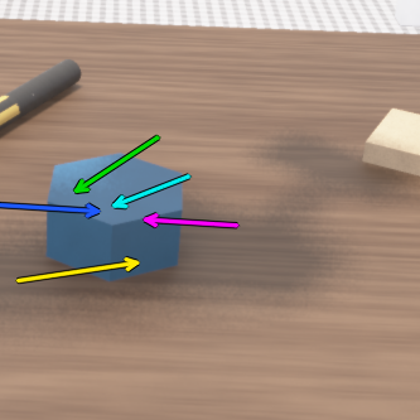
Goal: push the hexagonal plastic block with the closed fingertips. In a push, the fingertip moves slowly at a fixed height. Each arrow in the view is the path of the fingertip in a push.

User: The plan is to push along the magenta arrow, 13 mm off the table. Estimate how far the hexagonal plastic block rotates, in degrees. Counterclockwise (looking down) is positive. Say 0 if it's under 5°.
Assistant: 0
